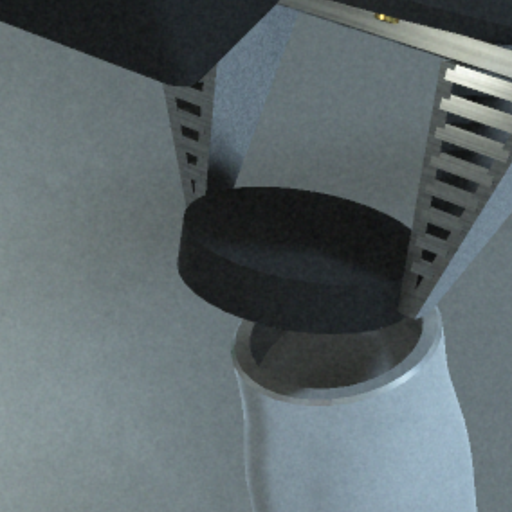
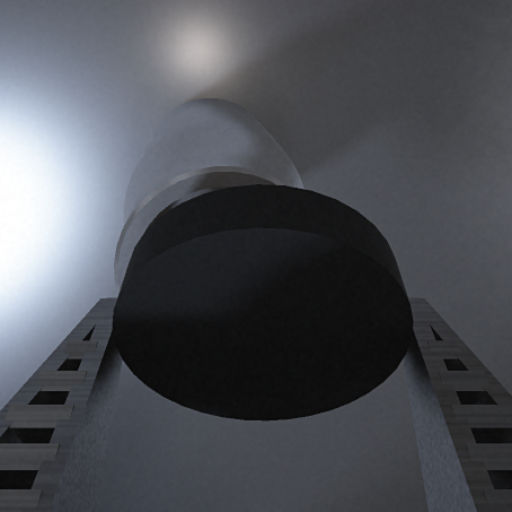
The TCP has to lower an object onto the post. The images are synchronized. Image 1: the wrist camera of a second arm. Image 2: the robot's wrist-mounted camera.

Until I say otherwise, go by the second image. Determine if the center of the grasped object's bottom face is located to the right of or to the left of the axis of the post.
Right
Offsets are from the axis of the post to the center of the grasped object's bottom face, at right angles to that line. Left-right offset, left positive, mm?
-7 mm
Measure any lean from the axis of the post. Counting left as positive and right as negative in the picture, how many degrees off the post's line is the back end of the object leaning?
10.1°
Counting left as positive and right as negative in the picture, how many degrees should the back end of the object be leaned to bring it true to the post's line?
-10.1°
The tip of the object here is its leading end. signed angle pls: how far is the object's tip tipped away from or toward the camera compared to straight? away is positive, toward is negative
-18.7°
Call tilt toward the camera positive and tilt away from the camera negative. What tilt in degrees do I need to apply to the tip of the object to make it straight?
-18.7°
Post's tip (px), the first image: (336, 329)
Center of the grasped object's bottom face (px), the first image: (299, 277)
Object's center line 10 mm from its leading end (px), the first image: (306, 238)
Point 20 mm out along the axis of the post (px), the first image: (324, 260)
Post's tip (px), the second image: (223, 271)
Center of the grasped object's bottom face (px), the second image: (262, 292)
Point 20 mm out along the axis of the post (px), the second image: (229, 317)
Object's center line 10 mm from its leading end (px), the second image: (262, 333)
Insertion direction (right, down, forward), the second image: [-0.13, -0.25, 0.96]
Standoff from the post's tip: 14 mm
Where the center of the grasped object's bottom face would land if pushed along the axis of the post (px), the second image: (255, 263)
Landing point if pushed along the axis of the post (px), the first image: (307, 324)
